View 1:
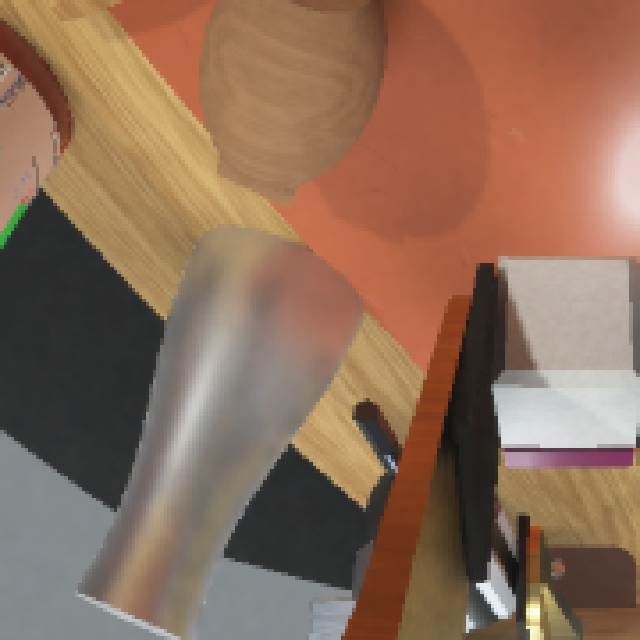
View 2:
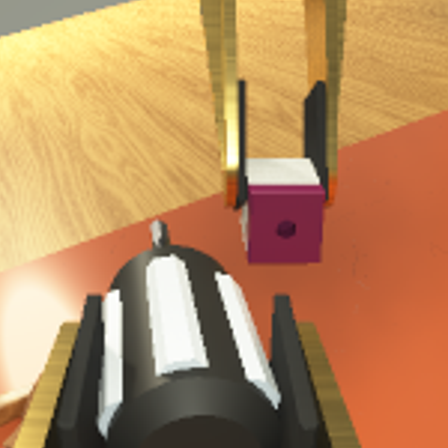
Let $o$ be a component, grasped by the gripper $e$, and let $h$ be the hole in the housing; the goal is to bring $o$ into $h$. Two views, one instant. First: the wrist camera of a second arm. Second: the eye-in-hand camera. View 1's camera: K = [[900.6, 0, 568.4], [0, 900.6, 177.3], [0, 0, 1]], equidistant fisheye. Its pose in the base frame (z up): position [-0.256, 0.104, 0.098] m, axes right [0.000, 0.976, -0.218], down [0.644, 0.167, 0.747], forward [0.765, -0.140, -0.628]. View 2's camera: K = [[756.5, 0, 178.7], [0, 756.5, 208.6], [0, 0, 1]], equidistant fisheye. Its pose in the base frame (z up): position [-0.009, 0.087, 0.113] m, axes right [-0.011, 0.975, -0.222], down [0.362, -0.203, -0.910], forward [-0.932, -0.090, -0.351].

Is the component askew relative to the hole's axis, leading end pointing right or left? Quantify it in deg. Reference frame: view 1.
left, 4°
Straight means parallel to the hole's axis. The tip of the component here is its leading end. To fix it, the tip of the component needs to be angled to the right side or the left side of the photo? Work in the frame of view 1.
It needs to be angled to the right side.
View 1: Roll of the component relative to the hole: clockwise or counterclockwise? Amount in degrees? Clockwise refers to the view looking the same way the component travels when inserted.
Unclear from this view: somewhere between 4° clockwise and 27° counterclockwise. A closer look or another angle would help.
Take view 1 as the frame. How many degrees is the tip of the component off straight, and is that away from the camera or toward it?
4°, away from the camera
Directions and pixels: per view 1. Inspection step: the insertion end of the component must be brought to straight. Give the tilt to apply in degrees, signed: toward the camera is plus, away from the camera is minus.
4°
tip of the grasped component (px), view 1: (364, 410)
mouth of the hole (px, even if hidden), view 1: (568, 409)
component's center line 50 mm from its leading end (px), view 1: (445, 540)
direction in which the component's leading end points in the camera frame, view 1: [-0.09, -0.67, -0.74]
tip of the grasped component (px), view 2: (158, 227)
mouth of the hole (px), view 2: (286, 229)
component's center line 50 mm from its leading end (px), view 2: (178, 349)
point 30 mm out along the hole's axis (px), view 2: (307, 298)
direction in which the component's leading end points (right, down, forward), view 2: [-0.08, -0.33, 0.94]
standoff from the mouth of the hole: 0 mm
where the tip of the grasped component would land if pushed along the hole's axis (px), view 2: (158, 227)
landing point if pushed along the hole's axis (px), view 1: (364, 409)
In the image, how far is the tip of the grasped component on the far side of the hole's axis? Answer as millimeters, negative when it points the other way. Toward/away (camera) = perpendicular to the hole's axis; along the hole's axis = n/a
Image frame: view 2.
-4
